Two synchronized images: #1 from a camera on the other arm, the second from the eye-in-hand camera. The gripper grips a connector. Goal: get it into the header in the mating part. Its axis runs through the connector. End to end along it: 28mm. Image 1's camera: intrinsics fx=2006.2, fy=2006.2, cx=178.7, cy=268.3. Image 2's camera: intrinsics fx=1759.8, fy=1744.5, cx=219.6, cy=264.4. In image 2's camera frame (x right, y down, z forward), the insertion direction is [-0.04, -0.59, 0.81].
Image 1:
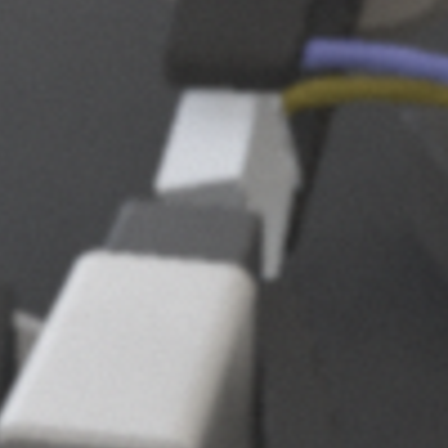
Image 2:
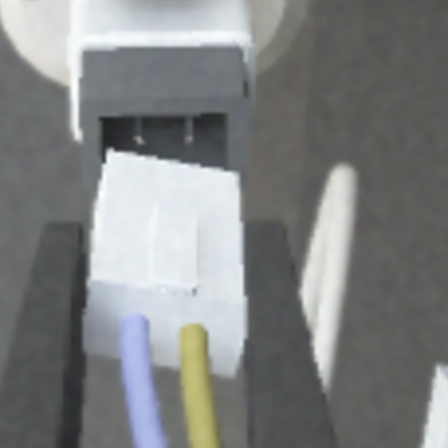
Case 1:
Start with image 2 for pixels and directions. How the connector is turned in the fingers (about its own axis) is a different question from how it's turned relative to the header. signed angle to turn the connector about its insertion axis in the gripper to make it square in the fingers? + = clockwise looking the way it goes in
-12.7°

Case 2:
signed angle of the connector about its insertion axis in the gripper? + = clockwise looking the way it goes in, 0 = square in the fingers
+12.7°

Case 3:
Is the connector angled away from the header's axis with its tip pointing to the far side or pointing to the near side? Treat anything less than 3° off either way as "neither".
Far side

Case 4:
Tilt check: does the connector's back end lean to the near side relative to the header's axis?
Yes

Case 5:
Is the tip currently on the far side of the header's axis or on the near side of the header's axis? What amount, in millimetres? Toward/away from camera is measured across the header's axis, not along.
0.0 mm

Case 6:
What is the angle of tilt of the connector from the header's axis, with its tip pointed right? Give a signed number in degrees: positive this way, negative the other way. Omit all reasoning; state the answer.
1.0

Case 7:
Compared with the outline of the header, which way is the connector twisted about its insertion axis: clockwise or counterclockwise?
It's twisted clockwise.
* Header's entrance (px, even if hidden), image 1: (195, 295)
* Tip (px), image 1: (214, 245)
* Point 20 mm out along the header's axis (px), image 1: (232, 199)
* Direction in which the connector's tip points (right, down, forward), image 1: [-0.14, 0.52, -0.84]
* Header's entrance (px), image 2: (164, 146)
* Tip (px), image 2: (165, 192)
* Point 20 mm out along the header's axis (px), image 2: (167, 242)
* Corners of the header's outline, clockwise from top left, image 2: (98, 116), (228, 113), (228, 174), (102, 178)
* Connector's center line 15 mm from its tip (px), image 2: (164, 260)
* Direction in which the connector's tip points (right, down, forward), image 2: [-0.02, -0.53, 0.85]
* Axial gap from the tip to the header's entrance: 9.9 mm
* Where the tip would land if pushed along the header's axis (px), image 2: (164, 146)
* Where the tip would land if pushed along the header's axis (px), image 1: (195, 295)
